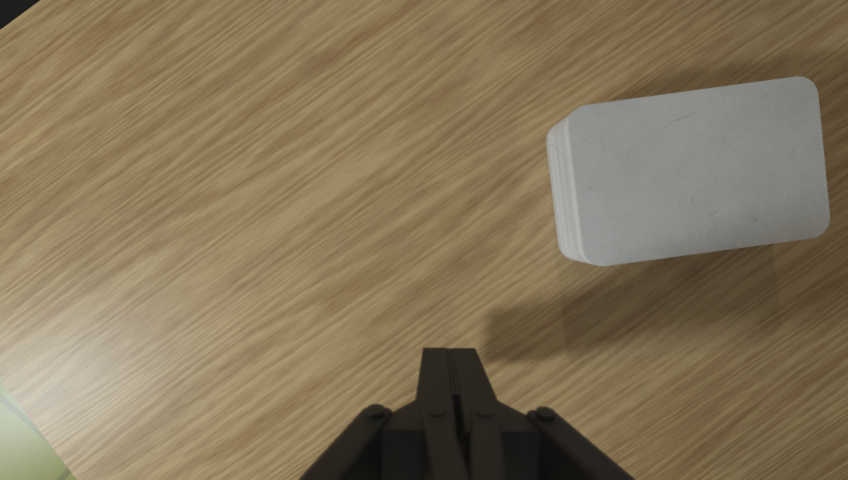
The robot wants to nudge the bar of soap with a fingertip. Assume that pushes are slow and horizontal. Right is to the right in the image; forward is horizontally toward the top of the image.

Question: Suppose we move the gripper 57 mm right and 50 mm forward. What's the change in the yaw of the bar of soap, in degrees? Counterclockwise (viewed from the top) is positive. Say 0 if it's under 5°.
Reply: 0
